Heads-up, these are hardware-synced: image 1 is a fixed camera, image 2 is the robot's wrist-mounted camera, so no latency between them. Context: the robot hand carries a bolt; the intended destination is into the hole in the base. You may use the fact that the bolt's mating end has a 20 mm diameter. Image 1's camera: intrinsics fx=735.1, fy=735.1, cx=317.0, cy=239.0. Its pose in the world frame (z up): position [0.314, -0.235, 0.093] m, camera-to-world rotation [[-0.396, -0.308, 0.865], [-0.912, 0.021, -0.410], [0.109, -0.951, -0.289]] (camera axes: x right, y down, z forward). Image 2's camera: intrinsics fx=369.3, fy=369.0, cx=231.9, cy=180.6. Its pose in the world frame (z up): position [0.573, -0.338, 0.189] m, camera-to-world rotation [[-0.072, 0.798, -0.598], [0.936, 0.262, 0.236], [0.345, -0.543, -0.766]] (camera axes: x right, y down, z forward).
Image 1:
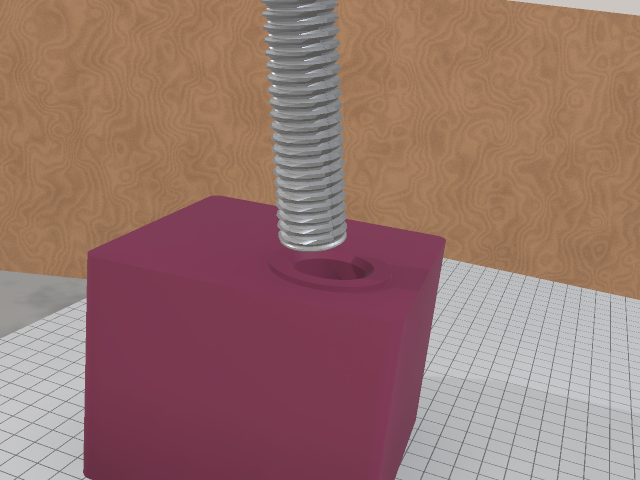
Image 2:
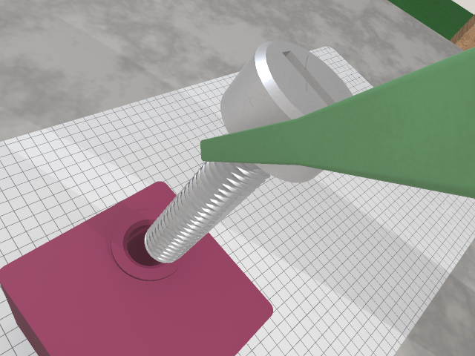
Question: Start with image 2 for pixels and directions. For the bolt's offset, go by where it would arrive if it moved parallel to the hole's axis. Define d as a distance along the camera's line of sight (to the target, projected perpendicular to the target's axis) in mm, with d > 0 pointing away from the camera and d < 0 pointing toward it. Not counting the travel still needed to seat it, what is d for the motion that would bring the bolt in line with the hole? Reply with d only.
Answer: 1.2
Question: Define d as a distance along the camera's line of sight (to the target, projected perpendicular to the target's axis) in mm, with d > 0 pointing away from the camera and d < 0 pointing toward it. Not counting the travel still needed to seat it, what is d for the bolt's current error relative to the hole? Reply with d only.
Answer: -1.2
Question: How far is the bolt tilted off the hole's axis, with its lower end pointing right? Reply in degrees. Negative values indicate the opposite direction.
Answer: -10
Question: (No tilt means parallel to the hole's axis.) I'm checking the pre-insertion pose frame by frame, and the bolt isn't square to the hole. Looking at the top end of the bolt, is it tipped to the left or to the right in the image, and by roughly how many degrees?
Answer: To the right, about 10°
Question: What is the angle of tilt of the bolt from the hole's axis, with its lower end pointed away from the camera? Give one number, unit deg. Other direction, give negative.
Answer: -5
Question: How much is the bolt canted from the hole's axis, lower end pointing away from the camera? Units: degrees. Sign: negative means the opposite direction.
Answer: -5
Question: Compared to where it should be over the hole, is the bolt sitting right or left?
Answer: right
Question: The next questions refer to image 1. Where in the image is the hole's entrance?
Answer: (330, 264)
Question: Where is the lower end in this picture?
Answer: (313, 238)
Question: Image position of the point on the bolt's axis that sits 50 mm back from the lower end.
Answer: (303, 62)
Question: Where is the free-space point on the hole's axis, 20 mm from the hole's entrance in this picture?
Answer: (338, 197)
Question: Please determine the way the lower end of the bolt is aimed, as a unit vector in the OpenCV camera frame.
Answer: [0.05, 0.91, 0.41]
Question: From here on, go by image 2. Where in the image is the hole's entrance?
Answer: (150, 243)
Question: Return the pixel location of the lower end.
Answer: (163, 243)
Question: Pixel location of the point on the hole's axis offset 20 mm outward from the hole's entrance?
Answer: (158, 224)
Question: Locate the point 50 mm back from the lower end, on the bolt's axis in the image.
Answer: (217, 188)
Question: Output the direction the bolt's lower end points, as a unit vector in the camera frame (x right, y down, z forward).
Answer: [-0.52, 0.53, 0.67]
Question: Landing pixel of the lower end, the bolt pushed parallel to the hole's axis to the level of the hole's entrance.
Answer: (160, 250)
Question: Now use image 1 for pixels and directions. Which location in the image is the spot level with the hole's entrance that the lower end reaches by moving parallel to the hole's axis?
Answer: (310, 262)
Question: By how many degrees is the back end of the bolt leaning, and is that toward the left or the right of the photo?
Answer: 9°, toward the left.
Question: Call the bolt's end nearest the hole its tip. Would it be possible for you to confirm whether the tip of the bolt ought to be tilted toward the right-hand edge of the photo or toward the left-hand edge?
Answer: It ought to be tilted toward the left-hand edge.
